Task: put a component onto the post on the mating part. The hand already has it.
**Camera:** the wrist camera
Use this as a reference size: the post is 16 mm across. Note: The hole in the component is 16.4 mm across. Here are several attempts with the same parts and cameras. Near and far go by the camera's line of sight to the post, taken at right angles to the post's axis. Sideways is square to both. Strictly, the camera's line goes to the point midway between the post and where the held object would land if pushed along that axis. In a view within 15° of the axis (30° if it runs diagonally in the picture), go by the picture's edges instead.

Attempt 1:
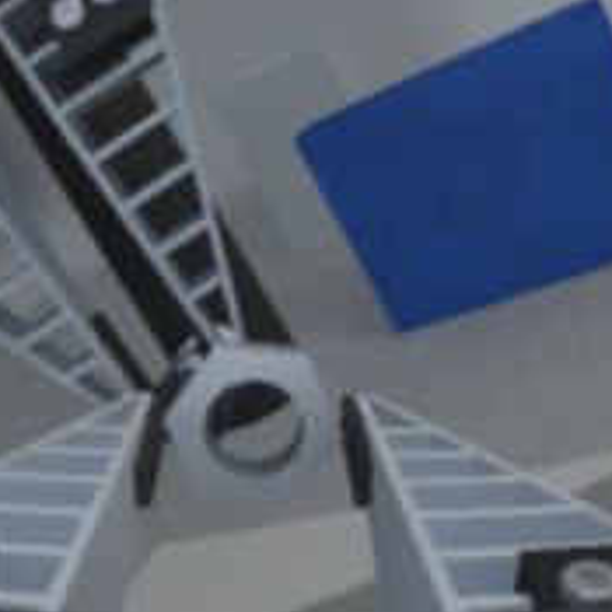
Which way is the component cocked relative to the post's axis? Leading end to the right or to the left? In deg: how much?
0 degrees

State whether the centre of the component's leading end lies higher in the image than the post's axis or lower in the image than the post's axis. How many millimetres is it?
0.5 mm higher
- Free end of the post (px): (191, 410)
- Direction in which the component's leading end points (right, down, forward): [-0.01, 0.01, 1.00]

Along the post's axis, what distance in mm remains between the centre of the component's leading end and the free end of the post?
Can't tell exactly from nearly end-on: probably 0 to 14 mm. A look from the side would help.

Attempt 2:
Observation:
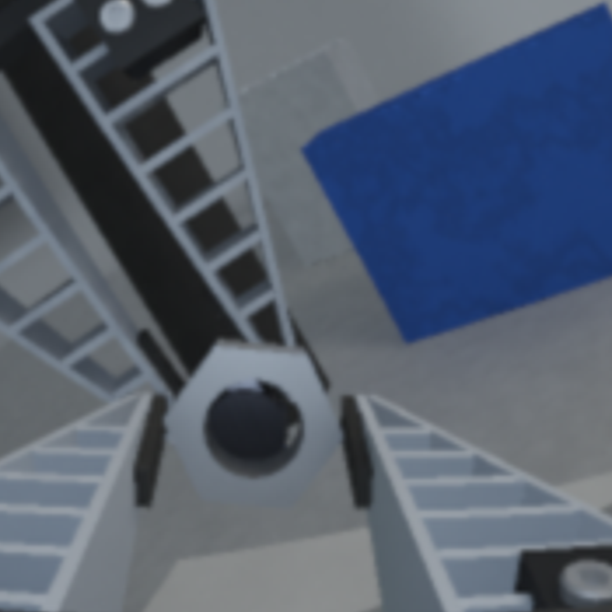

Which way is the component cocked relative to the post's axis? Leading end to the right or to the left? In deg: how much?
0 degrees

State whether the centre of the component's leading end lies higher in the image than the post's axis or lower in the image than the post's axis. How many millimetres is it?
3.1 mm higher
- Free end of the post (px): (244, 431)
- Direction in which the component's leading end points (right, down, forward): [-0.01, 0.01, 1.00]

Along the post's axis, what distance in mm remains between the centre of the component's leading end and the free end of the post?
Can't tell exactly from nearly end-on: probably 0 to 7 mm. A look from the side would help.

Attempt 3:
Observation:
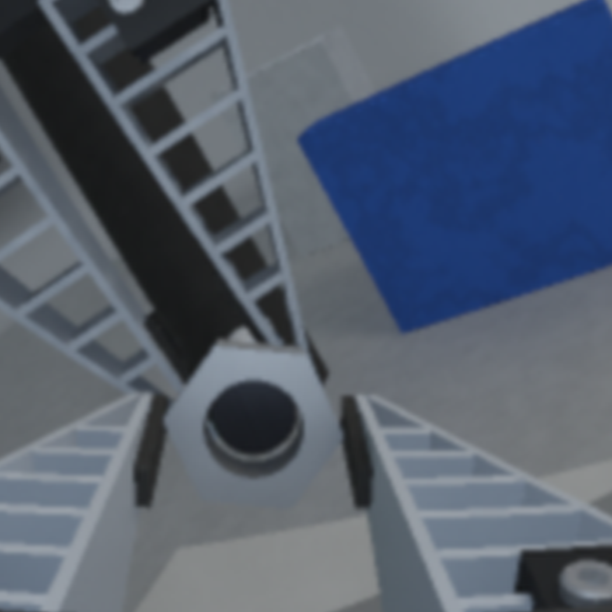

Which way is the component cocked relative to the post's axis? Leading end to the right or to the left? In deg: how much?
0 degrees

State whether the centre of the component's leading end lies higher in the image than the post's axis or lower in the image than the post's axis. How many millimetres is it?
0.0 mm
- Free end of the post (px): (253, 414)
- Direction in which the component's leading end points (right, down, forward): [-0.01, 0.01, 1.00]

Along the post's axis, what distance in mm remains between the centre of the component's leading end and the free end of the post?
Can't tell exactly from nearly end-on: probably 0 to 7 mm. A look from the side would help.

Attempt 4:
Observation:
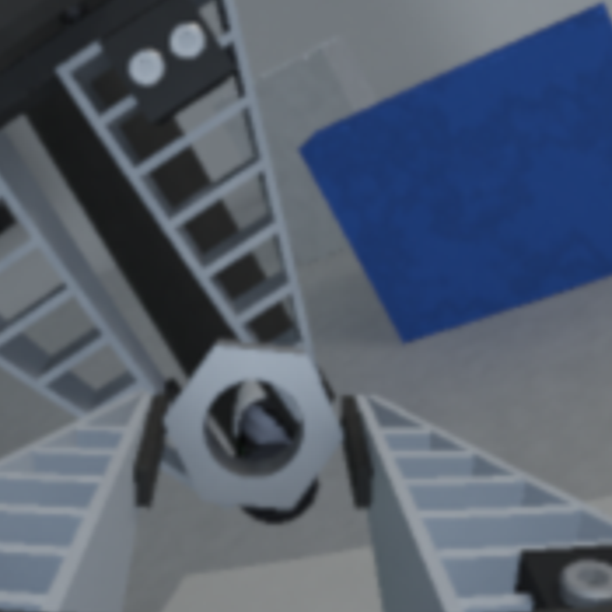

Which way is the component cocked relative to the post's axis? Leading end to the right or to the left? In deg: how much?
0 degrees

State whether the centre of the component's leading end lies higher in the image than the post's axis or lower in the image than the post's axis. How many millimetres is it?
12.6 mm higher
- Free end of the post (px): (275, 484)
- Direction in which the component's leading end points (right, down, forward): [-0.01, 0.02, 1.00]

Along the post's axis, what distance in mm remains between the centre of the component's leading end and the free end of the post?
Can't tell exactly from nearly end-on: probably 0 to 6 mm. A look from the side would help.

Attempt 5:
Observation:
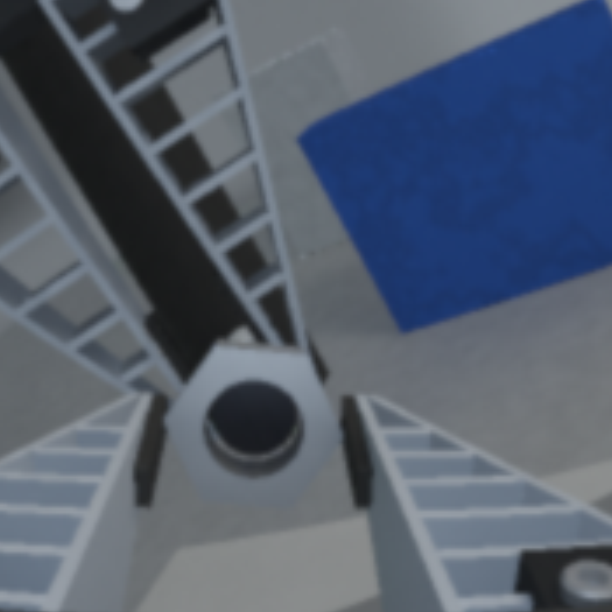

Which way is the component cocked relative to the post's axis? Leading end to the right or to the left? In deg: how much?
0 degrees

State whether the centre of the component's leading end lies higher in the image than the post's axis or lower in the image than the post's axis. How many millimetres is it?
0.1 mm lower
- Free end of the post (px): (254, 414)
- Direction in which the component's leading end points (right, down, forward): [-0.01, 0.01, 1.00]

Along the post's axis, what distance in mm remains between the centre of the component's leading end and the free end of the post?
Can't tell exactly from nearly end-on: probably 0 to 6 mm. A look from the side would help.

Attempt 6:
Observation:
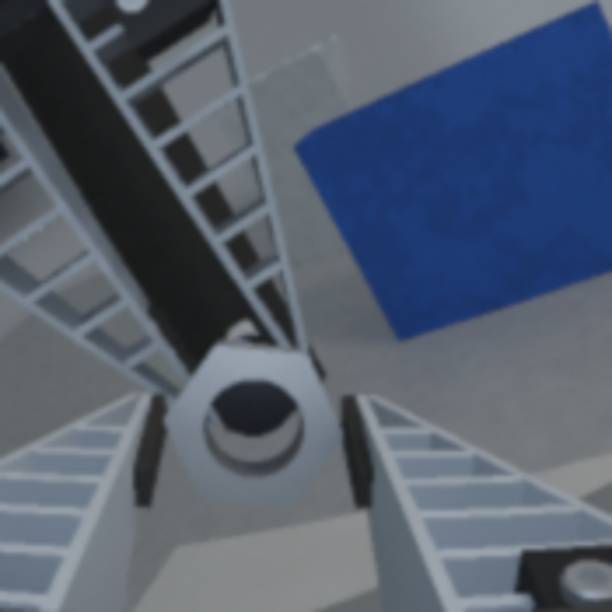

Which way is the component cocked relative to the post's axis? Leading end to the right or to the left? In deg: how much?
0 degrees

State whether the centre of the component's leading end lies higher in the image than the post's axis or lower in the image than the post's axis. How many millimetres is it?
2.4 mm lower
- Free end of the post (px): (253, 396)
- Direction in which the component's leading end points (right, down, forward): [-0.02, 0.04, 1.00]

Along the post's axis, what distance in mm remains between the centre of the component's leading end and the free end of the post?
Can't tell exactly from nearly end-on: probably 0 to 14 mm. A look from the side would help.

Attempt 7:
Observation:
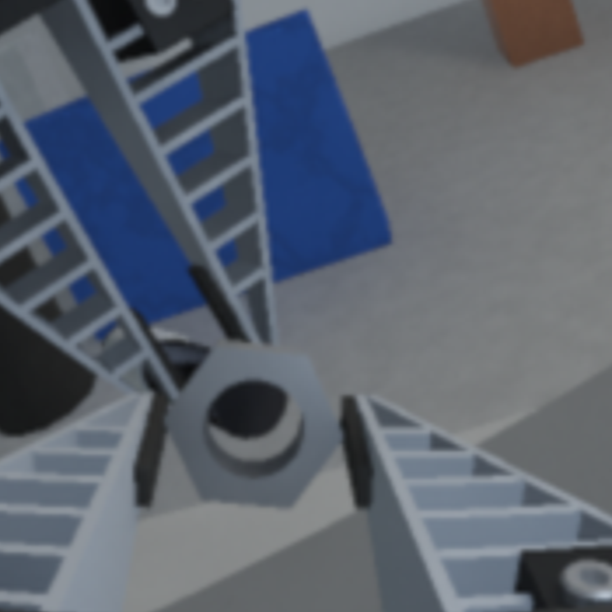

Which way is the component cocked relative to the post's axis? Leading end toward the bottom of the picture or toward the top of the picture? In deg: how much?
9 degrees up

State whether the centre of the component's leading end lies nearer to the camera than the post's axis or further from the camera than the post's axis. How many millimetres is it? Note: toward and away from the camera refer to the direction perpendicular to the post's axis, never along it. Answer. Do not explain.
3.3 mm nearer
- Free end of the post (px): (251, 400)
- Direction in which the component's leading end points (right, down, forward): [-0.01, 0.01, 1.00]
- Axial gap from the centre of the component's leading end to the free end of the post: 11.9 mm

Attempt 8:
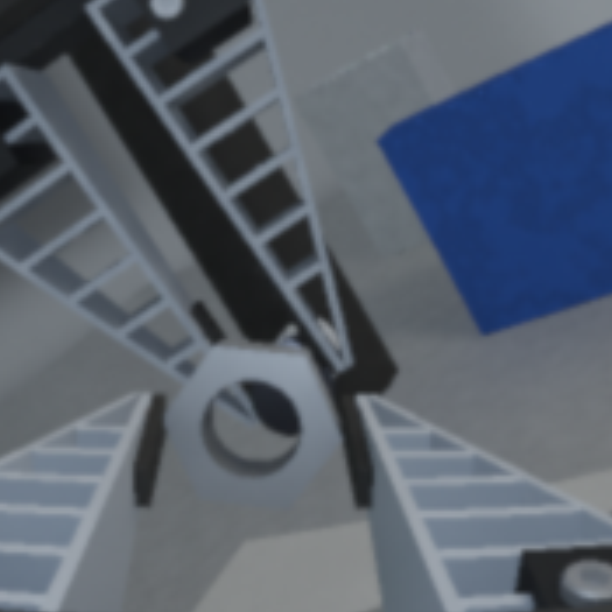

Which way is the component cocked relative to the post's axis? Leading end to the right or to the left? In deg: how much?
0 degrees

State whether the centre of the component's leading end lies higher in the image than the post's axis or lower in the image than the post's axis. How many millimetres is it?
2.0 mm lower
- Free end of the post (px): (291, 396)
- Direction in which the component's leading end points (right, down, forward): [0.08, 0.02, 1.00]

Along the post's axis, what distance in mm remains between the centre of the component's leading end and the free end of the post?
Can't tell exactly from nearly end-on: probably 0 to 16 mm. A look from the side would help.
